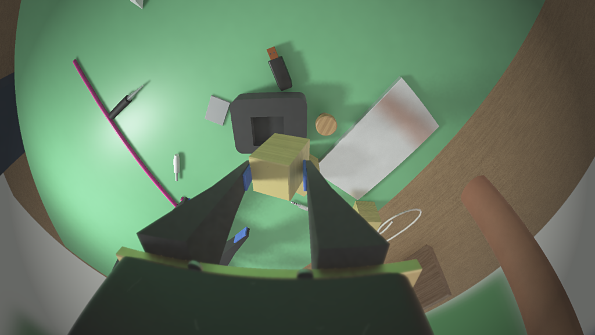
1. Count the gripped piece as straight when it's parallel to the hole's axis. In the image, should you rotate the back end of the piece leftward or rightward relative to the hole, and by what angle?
Rightward, 21°
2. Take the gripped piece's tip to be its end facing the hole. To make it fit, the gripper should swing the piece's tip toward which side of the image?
Left
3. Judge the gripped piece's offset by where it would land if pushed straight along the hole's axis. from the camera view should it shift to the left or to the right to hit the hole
to the left
